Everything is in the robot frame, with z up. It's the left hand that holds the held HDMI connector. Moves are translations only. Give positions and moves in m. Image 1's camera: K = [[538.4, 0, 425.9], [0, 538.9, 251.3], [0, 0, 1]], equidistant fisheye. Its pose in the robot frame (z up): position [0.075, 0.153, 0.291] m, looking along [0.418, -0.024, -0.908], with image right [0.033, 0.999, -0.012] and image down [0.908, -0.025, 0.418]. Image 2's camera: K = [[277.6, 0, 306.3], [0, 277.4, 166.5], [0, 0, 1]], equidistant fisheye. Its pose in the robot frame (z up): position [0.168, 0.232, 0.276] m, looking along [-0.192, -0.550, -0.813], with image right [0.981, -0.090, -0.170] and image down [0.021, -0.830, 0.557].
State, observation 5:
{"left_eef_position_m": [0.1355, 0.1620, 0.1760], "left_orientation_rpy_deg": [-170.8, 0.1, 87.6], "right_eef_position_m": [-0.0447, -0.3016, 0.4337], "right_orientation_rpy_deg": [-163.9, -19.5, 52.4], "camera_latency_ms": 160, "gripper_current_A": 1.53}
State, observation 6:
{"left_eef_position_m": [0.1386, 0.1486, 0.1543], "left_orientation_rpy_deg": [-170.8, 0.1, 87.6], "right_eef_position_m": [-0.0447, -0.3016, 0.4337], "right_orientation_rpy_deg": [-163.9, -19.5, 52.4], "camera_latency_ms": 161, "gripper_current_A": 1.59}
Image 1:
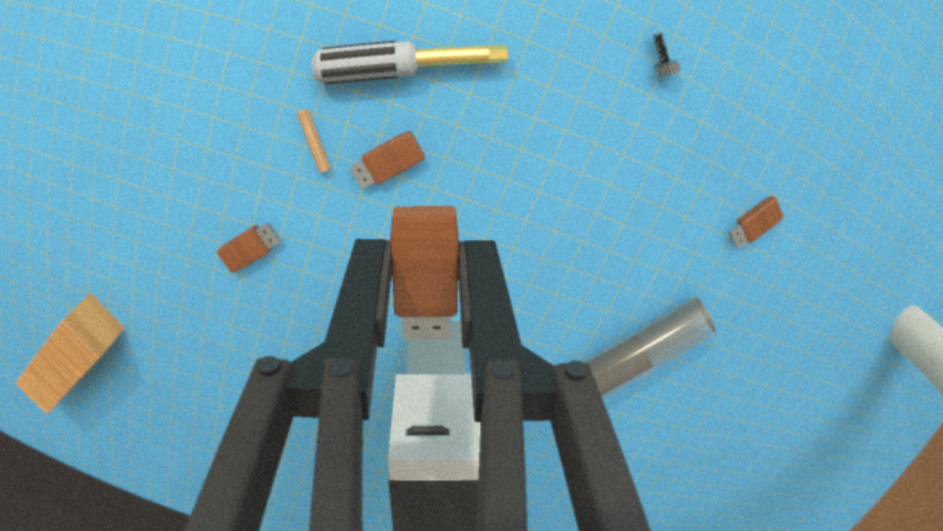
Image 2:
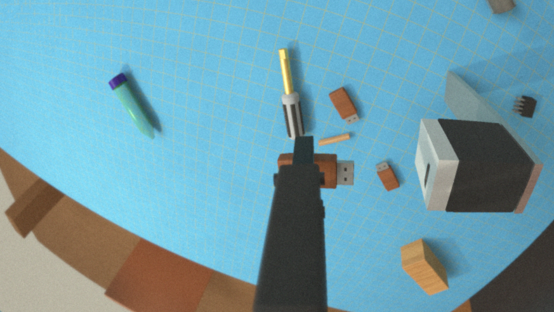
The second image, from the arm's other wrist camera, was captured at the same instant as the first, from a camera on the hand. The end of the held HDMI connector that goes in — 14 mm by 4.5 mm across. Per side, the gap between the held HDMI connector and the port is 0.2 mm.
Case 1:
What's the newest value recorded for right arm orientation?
[-163.9, -19.5, 52.4]
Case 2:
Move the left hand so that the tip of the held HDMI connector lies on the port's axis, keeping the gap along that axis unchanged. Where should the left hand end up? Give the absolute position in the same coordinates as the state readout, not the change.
[0.1386, 0.1487, 0.1543]
